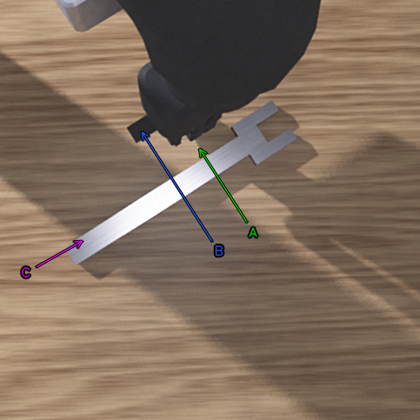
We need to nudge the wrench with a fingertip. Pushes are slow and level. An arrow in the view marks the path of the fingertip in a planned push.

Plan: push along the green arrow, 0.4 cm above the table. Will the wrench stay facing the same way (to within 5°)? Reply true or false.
false
